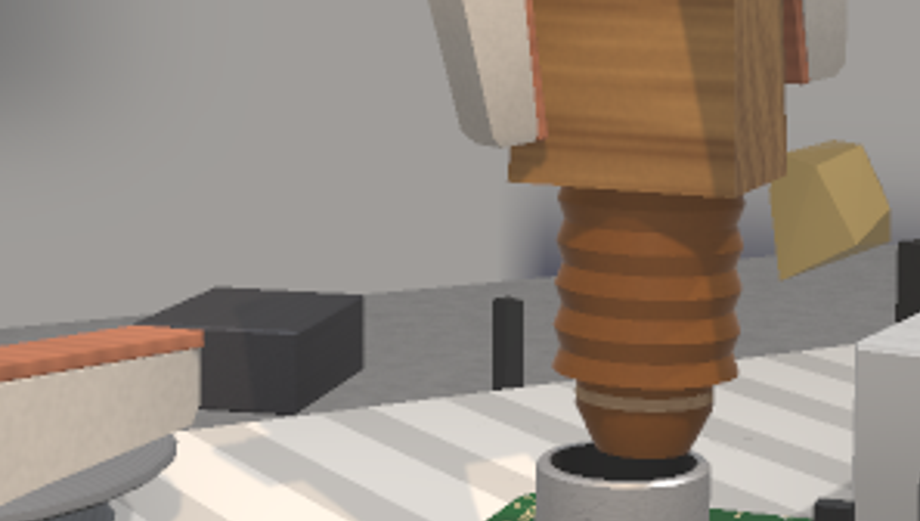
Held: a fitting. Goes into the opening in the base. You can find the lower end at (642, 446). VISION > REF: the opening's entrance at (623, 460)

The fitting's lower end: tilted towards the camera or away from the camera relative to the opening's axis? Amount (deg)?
0°
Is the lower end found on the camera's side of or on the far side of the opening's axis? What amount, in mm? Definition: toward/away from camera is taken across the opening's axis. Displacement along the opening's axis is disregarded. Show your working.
Lower end at (642, 446), opening at (623, 460)
Gap along the axis ≈ 1.7 mm
Pushed straight in, it lands at (642, 460)
Its miss has a component of 0.4 px away from the camera
Scale that way ≈ 2.2 px/mm
Offset = 0.4 / 2.2 = 0.2 mm
So: Far side, 0.2 mm
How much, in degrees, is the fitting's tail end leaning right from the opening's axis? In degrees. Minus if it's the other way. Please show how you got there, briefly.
Lower end at (642, 446)
50 mm back along its center line: (657, 23)
If it were straight, that would be at (651, 23)
The difference has a component of 6.6 px right
At about 8.57 px/mm, that's 6.6 / 8.57 = 0.8 mm
Its tail end leans asin(0.8 / 50) = 1° that way, so its lower end points left
So: 1
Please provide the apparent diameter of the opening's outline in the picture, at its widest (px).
148 px
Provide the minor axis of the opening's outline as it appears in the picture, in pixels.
39 px
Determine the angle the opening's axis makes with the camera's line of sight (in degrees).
75°
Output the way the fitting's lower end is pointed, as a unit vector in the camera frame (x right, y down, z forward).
[-0.03, 1.00, 0.06]
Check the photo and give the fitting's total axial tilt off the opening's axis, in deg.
1°
